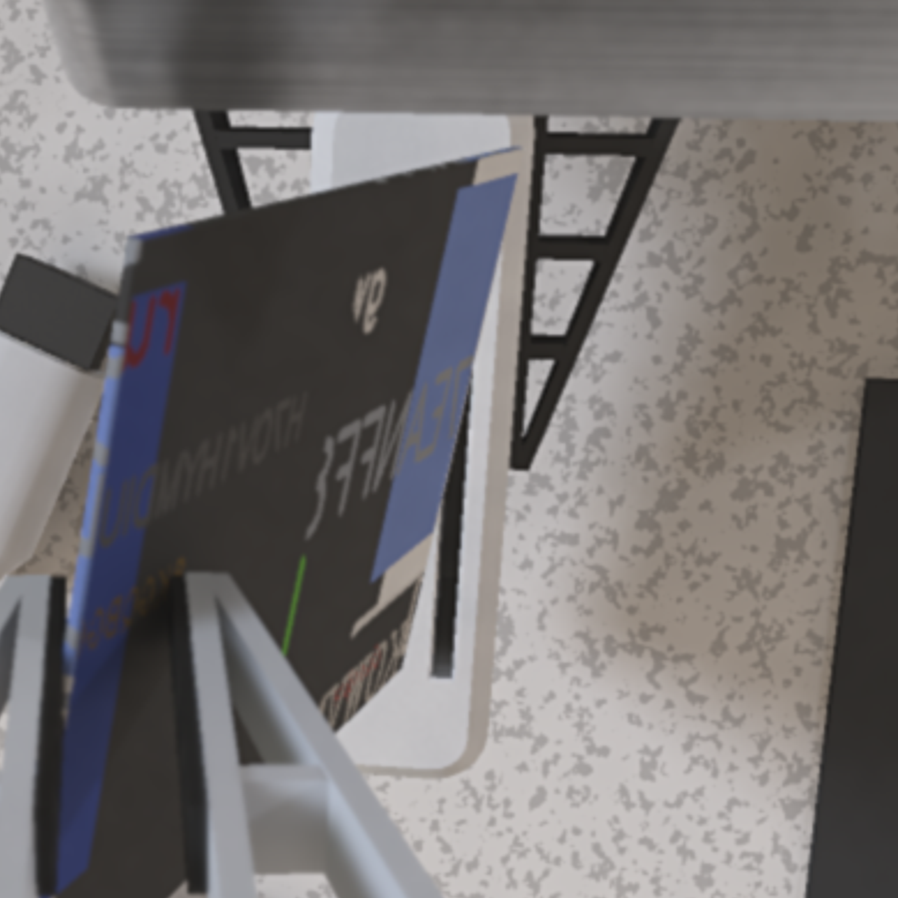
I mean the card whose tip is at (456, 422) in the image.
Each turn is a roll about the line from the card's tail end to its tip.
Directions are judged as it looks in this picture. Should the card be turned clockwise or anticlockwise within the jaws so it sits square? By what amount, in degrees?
11° anticlockwise
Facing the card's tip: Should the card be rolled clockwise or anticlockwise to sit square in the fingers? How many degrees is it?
11° clockwise
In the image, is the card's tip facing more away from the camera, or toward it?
away
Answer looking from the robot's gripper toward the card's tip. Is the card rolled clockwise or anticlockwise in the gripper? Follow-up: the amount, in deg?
11° clockwise
